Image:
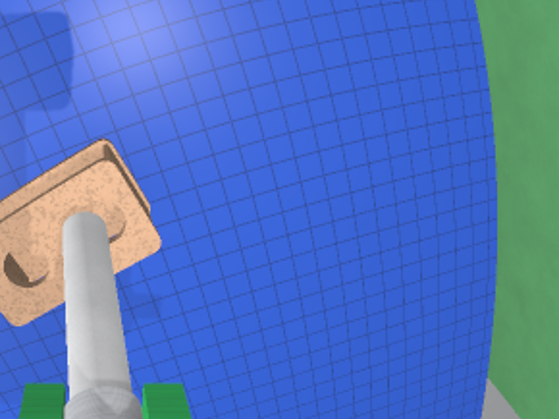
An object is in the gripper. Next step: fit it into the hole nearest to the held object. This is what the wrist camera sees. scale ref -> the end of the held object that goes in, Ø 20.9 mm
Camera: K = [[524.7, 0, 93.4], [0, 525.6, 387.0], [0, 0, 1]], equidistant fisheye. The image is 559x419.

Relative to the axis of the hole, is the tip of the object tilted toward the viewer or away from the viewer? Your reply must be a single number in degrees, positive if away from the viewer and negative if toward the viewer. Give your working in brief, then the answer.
If it were straight, the object would be seen about 20° from end-on
It's seen about 32° from end-on
Its rear end leans 32 - 20 = 12° away from the viewer, so its tip points toward the viewer
Answer: -12

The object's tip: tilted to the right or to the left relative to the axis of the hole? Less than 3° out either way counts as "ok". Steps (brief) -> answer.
Tip at [84, 229]
50 mm back along its center line: [91, 296]
If it were straight, that would be at [82, 274]
The difference has a component of 8.8 px to the right
At about 2.55 px/mm, that's 8.8 / 2.55 = 3.5 mm
Its rear end leans asin(3.5 / 50) = 4° that way, so its tip points to the left
Answer: left

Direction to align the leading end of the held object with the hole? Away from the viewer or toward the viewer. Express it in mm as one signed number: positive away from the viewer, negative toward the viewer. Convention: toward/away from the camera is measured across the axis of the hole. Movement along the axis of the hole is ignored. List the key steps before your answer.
Tip at [84, 229], hole at [101, 222]
Gap along the axis ≈ 14.3 mm
Pushed straight in, it lands at [84, 219]
Its miss has a component of 3.1 px toward the viewer
Scale that way ≈ 1.88 px/mm
Offset = 3.1 / 1.88 = 1.6 mm
Answer: 1.6

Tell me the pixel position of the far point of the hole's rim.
[101, 245]

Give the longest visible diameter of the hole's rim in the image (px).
49

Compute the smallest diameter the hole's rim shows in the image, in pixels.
45

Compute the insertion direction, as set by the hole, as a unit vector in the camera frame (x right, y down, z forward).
[0.00, -0.61, 0.79]

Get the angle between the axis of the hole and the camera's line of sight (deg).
20

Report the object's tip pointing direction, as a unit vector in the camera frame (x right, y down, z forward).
[-0.07, -0.76, 0.65]
